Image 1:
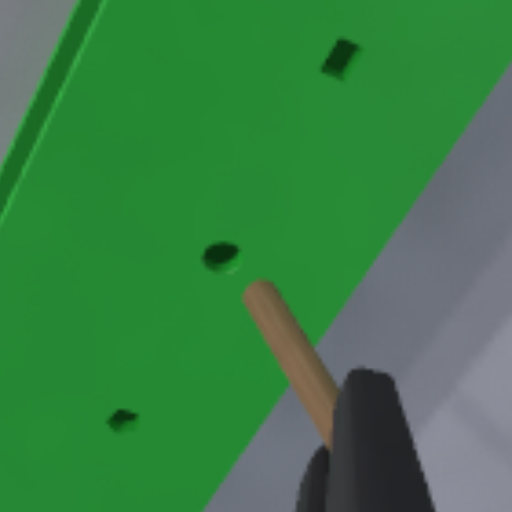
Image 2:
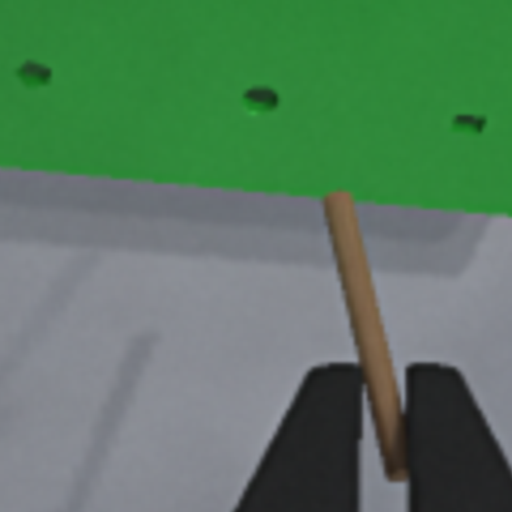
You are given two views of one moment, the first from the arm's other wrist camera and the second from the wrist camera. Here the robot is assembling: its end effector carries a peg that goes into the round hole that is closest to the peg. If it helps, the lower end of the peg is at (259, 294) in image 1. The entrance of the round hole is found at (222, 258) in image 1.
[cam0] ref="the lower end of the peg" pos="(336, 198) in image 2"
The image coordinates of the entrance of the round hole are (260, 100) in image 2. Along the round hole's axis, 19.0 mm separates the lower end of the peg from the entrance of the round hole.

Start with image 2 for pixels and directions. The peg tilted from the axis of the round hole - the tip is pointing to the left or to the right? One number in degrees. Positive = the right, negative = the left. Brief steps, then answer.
Tip at (336, 198)
30 mm back along its center line: (385, 403)
If it were straight, that would be at (356, 385)
The difference has a component of 28.9 px to the right
At about 8.31 px/mm, that's 28.9 / 8.31 = 3.5 mm
Its tail end leans asin(3.5 / 30) = 7° that way, so its tip points to the left
=> -7

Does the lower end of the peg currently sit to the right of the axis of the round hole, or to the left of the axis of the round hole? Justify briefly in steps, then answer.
Tip at (336, 198), round hole at (260, 100)
Gap along the axis ≈ 19.0 mm
Pushed straight in, it lands at (326, 98)
Its miss has a component of 65.6 px to the right
Scale that way ≈ 7.15 px/mm
Offset = 65.6 / 7.15 = 9.2 mm
=> right

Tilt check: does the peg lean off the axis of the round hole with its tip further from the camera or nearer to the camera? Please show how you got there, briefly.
Tip at (336, 198)
30 mm back along its center line: (385, 403)
If it were straight, that would be at (356, 385)
The difference has a component of 25.5 px further from the camera
At about 4.64 px/mm, that's 25.5 / 4.64 = 5.5 mm
Its tail end leans asin(5.5 / 30) = 11° that way, so its tip points nearer to the camera
=> nearer
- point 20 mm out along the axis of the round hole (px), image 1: (238, 360)
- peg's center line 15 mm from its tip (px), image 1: (305, 370)
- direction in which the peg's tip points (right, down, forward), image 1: [-0.38, -0.59, 0.71]
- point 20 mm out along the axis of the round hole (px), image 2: (267, 207)
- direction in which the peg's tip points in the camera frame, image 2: [-0.21, -0.88, 0.42]
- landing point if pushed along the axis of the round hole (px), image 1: (241, 199)

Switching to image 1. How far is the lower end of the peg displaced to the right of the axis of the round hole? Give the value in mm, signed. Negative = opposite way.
3.6
